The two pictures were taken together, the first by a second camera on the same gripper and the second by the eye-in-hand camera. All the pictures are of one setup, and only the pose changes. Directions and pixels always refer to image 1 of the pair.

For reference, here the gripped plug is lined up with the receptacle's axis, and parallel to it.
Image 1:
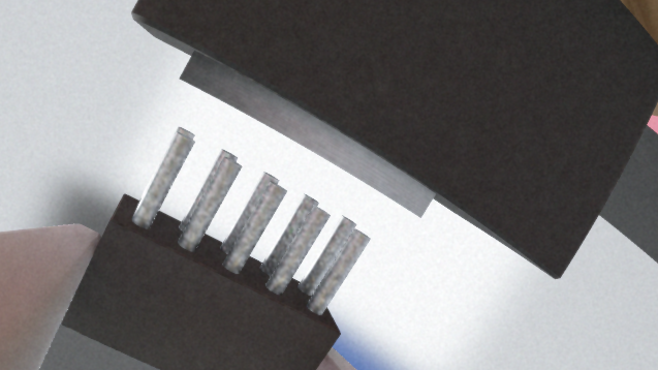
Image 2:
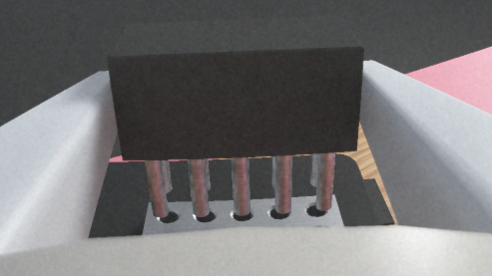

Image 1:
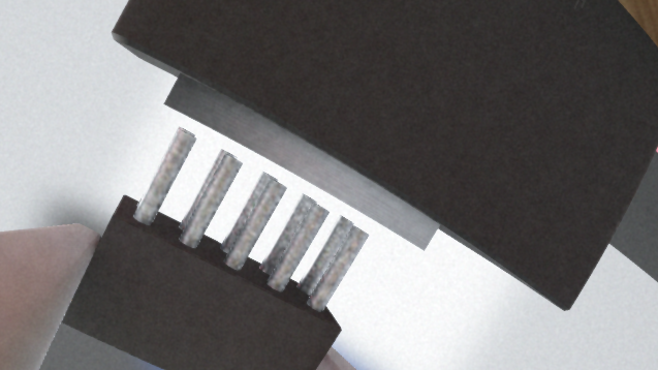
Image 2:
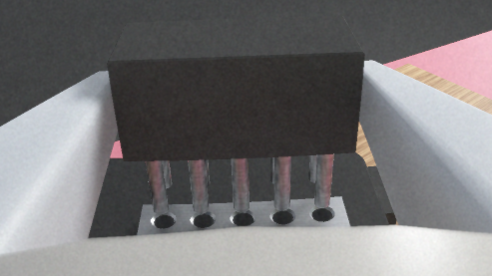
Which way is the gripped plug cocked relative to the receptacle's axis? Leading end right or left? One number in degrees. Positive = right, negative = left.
0
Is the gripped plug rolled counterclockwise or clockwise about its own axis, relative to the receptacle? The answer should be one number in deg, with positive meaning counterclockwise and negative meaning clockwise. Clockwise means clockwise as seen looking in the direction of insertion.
0
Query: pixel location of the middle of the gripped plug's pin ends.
[274, 179]
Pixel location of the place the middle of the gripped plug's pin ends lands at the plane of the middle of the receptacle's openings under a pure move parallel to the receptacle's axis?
[283, 163]

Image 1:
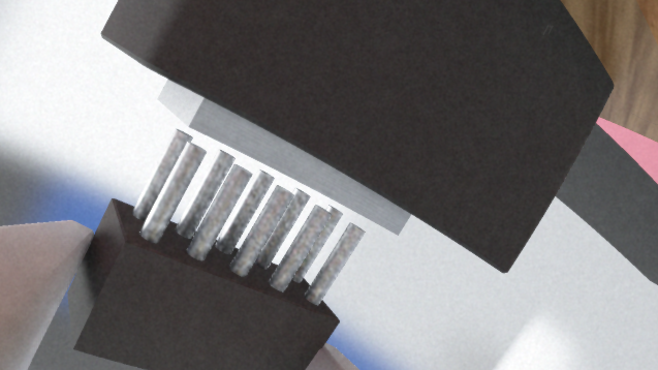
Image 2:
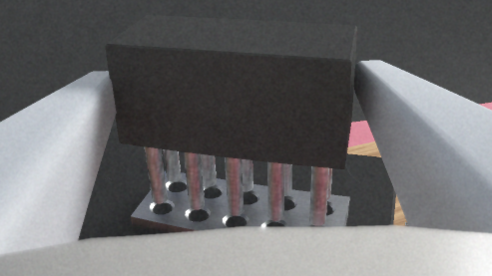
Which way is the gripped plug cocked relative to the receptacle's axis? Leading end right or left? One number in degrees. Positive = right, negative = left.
0
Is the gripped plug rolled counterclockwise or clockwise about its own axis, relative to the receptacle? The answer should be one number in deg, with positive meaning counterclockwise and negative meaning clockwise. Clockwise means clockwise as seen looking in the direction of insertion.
3
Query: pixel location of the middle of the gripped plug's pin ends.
[275, 181]
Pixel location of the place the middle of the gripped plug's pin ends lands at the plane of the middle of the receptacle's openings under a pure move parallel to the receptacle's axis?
[283, 167]
